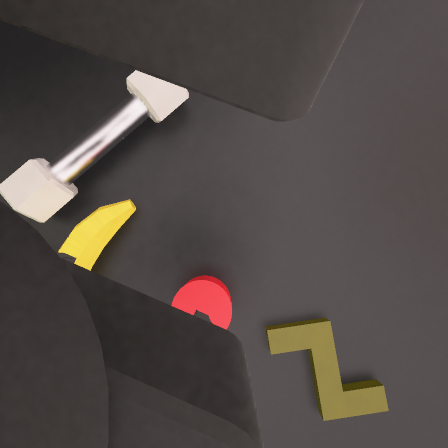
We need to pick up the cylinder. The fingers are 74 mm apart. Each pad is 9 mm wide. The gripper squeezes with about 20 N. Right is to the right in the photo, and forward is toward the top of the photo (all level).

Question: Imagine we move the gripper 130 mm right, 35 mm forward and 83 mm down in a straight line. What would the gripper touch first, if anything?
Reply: Nothing
